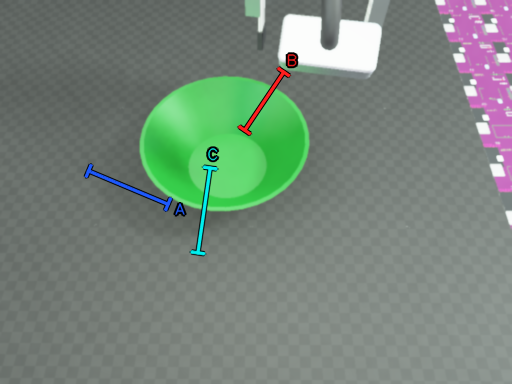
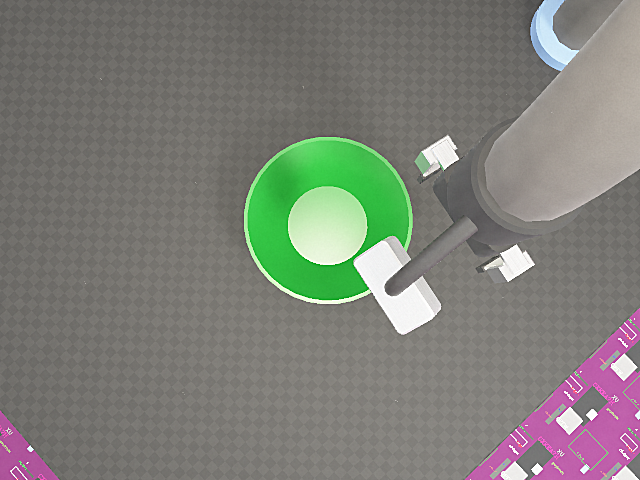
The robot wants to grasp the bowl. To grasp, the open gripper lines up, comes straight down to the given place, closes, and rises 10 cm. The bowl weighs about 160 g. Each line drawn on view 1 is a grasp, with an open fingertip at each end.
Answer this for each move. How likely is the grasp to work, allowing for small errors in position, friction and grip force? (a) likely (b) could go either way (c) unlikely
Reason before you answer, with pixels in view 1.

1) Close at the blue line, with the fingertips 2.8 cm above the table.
Open fingertips: (88, 170) and (168, 204)
Way in: a finger hits the bowl at (167, 195).
Answer: c
